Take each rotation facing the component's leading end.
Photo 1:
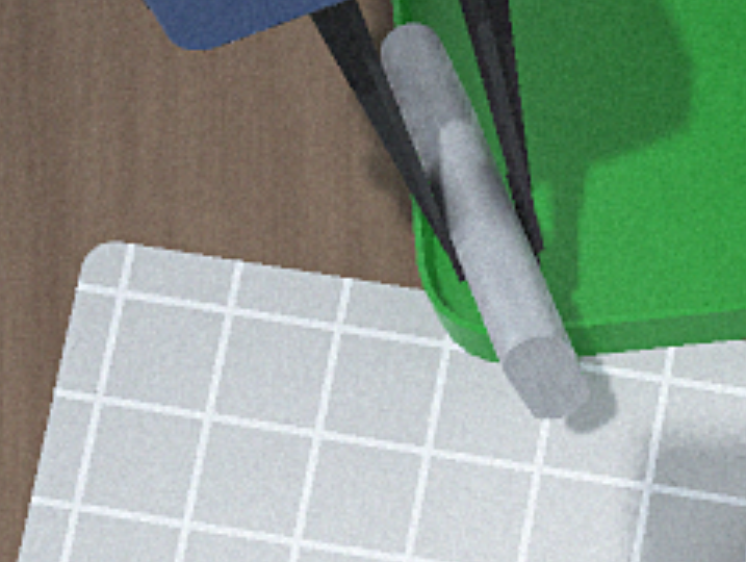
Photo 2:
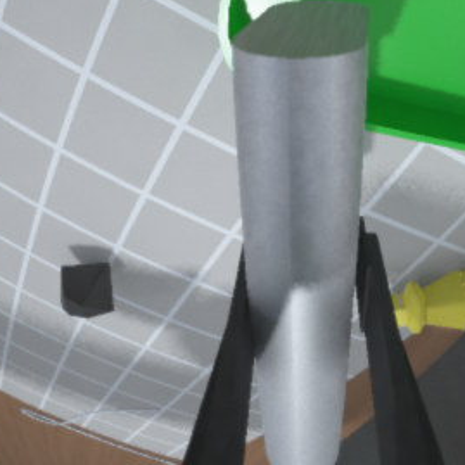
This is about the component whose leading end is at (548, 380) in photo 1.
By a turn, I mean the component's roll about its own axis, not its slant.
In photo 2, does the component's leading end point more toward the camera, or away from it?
away

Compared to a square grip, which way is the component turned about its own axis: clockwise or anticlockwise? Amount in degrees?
8° anticlockwise

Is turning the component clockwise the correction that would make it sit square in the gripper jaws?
yes
